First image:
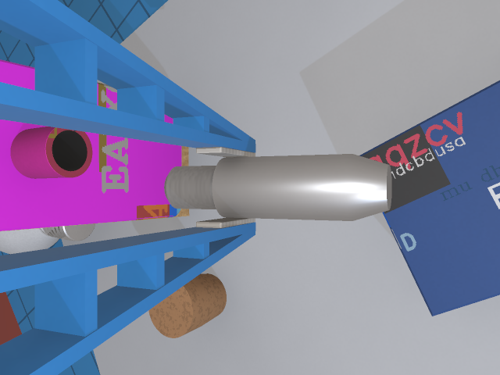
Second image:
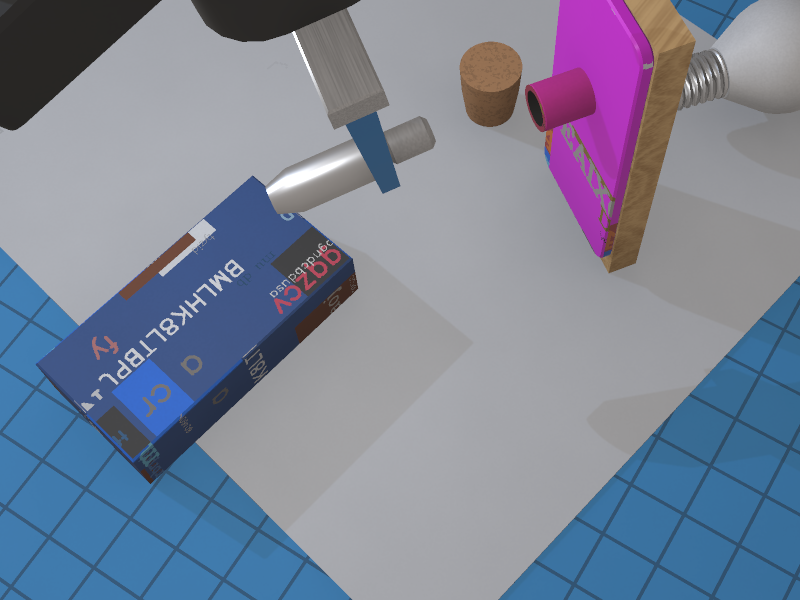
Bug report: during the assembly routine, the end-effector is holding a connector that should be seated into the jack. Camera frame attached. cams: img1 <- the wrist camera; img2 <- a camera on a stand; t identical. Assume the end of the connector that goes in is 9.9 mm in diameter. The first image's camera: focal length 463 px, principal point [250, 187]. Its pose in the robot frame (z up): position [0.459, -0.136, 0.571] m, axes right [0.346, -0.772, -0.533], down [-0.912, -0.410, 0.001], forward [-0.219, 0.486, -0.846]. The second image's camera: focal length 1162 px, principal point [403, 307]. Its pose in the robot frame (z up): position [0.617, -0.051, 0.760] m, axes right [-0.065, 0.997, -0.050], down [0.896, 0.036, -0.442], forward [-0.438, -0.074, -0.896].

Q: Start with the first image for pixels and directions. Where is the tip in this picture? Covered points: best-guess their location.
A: [172, 187]
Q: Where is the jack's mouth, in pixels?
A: [70, 150]
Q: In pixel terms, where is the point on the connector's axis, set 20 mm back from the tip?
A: [251, 187]
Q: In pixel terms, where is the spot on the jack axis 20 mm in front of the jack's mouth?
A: [126, 146]
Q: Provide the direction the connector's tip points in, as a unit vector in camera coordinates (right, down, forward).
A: [-0.92, 0.00, 0.40]
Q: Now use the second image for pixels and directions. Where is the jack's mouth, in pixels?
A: [535, 108]
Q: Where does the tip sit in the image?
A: [431, 130]
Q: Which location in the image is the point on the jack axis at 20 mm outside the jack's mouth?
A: [467, 132]
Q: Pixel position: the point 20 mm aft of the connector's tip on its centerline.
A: [365, 158]
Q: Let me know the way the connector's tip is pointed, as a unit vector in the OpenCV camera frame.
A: [0.92, -0.40, -0.03]
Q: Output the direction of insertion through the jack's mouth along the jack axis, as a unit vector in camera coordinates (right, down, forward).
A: [0.93, -0.34, 0.12]
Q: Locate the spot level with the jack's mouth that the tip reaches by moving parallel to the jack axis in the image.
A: [520, 98]
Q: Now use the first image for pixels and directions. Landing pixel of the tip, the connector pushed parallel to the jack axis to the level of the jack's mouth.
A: [95, 188]
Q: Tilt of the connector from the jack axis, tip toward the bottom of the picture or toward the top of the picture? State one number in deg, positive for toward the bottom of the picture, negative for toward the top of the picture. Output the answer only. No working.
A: -1
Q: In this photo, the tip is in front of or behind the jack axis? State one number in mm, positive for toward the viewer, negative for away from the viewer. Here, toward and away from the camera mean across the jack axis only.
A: -6.8
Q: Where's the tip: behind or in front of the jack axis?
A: behind
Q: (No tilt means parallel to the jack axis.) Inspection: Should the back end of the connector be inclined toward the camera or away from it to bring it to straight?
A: The back end should be inclined 9° toward the camera.
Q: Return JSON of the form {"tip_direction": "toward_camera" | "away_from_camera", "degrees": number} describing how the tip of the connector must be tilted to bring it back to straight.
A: {"tip_direction": "away_from_camera", "degrees": 9}
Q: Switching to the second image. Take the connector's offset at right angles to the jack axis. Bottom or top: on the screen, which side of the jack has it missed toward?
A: top
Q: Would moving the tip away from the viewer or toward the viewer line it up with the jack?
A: toward
